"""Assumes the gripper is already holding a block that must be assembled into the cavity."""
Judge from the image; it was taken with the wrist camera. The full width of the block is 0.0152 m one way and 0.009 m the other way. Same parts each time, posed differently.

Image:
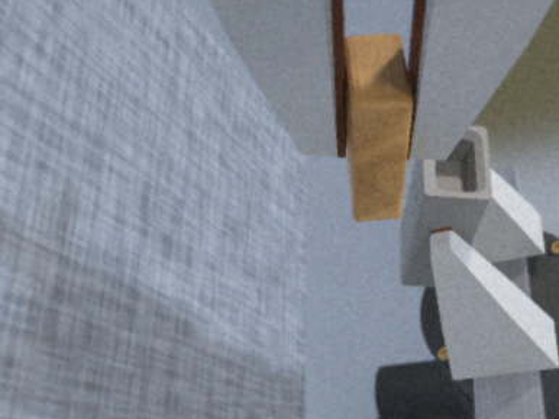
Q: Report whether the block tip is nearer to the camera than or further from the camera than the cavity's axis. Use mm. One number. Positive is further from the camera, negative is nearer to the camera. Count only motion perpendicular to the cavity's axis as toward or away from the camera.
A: -30.0
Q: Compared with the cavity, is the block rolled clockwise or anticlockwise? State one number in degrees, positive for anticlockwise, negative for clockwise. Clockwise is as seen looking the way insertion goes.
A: 8
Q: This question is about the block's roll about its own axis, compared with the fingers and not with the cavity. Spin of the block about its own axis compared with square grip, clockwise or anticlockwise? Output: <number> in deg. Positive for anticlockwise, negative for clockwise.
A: 8
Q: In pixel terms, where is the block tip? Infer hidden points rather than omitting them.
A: (373, 188)
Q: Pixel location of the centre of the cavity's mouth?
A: (456, 159)
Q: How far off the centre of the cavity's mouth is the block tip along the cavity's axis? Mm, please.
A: 21.2 mm

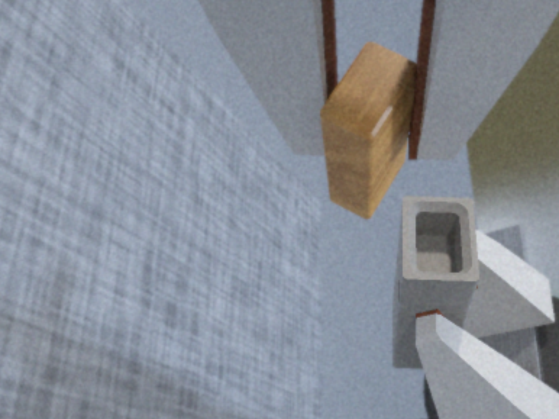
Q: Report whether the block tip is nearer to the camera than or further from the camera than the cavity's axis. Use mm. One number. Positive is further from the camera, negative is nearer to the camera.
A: -2.6
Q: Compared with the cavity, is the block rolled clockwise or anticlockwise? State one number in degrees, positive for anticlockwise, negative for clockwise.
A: -27
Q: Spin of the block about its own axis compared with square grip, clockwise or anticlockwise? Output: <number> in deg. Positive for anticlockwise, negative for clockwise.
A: -27
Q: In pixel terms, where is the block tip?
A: (367, 180)
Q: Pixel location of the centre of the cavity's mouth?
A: (439, 236)
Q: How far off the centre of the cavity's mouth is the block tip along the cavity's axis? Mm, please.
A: 19.5 mm

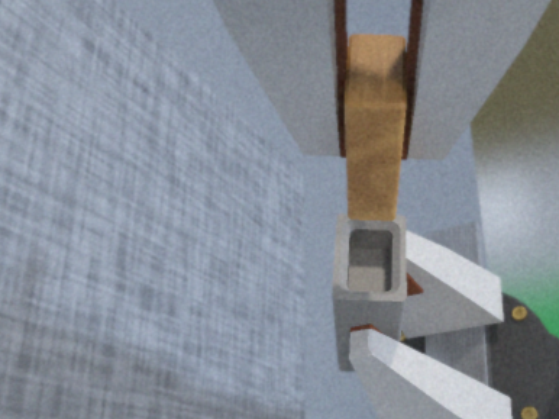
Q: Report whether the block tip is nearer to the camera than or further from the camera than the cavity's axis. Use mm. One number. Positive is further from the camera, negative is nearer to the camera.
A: 0.0
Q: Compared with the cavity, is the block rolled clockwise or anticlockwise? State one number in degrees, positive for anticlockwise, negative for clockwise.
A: 0
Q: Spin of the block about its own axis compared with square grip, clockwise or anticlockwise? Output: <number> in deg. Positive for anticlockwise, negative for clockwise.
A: 0
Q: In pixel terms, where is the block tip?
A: (372, 188)
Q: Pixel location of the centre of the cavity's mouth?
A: (370, 255)
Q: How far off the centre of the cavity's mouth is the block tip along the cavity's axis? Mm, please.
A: 25.5 mm

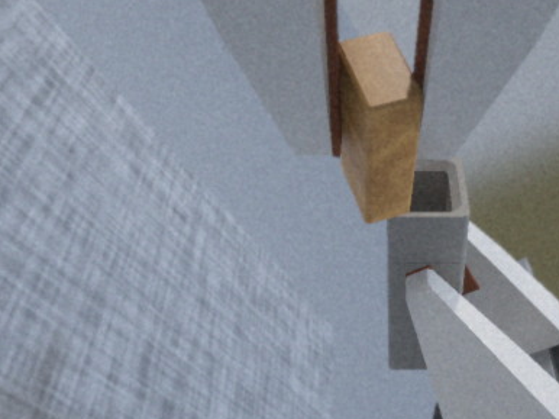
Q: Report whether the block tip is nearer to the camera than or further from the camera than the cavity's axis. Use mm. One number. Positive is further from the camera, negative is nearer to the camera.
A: -10.2
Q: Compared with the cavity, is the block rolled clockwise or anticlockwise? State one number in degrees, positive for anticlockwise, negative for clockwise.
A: 21
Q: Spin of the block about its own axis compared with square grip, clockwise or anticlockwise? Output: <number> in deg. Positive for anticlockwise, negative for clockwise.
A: 21
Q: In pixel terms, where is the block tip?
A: (374, 188)
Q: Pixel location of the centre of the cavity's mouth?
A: (426, 184)
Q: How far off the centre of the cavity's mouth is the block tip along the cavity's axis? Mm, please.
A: 5.6 mm

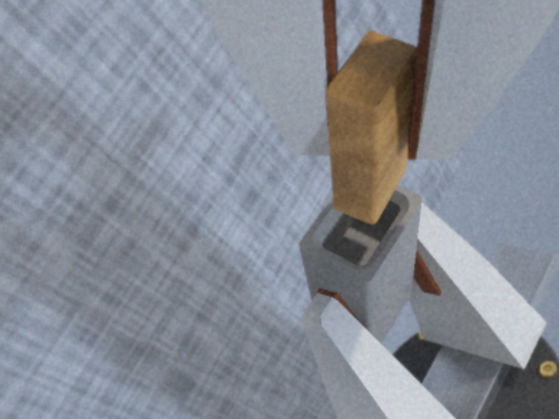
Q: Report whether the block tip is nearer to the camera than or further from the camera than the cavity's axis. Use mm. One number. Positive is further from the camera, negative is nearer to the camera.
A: 2.9
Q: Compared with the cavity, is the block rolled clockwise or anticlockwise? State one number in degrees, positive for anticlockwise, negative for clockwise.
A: 4
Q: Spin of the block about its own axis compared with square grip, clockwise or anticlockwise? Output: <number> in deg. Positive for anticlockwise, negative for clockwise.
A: -24
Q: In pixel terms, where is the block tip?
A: (370, 188)
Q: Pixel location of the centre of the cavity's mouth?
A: (361, 221)
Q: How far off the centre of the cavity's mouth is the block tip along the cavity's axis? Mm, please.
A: 7.2 mm

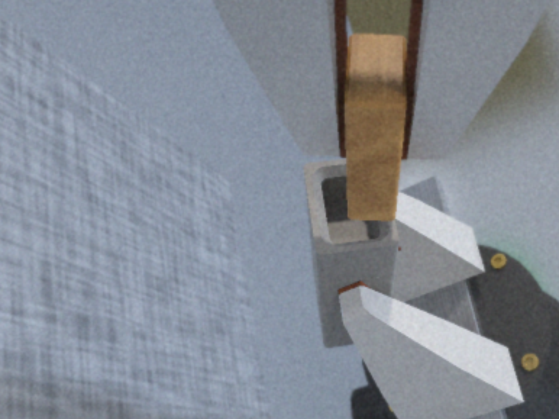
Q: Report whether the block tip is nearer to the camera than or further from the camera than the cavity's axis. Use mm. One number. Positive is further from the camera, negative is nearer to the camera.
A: -1.3
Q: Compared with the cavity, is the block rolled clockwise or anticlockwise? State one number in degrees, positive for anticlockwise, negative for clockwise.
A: -11
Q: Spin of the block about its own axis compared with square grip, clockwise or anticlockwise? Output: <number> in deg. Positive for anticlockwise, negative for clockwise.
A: 0
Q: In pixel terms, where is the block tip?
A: (372, 188)
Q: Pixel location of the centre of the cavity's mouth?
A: (350, 202)
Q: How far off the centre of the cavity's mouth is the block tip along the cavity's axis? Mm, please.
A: 6.5 mm

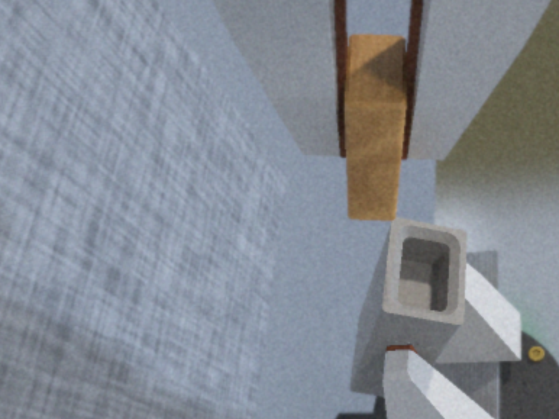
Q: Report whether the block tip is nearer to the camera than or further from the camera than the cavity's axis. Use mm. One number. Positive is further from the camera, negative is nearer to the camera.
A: 5.4
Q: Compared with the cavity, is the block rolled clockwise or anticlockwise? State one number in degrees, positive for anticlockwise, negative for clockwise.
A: 5
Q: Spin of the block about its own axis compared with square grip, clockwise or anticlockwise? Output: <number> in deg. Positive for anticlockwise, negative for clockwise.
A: 0
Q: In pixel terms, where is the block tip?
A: (372, 188)
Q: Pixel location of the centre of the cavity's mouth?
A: (426, 268)
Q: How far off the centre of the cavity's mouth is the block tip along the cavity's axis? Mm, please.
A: 11.3 mm

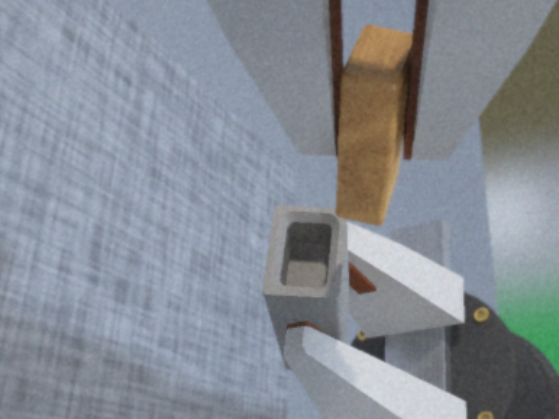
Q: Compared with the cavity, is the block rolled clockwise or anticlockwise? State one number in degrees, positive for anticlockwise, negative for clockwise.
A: -11
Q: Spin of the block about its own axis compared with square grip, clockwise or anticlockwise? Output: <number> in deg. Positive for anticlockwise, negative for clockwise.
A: -12
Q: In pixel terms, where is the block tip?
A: (367, 195)
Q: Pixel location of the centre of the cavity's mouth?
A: (305, 249)
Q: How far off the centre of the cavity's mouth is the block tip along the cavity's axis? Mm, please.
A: 20.7 mm
